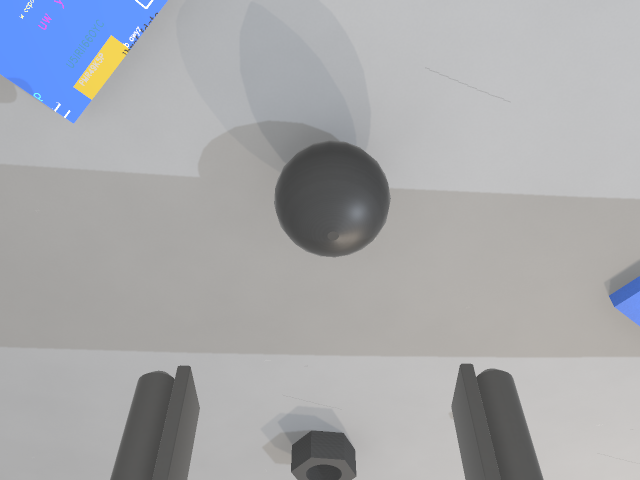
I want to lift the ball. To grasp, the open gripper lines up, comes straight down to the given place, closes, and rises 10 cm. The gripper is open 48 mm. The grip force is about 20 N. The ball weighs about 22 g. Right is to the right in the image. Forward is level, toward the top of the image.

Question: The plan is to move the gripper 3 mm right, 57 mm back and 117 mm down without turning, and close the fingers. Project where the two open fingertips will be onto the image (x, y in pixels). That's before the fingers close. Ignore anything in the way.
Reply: [270, 231] and [392, 230]

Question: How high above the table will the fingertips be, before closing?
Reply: 11 mm

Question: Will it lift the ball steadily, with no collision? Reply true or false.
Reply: false

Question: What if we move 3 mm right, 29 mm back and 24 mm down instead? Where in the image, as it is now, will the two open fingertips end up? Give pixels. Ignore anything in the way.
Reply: [238, 379] and [433, 377]

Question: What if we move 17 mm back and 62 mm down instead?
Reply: [238, 241] and [408, 240]

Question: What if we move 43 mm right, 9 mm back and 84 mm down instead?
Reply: [387, 174] and [547, 173]
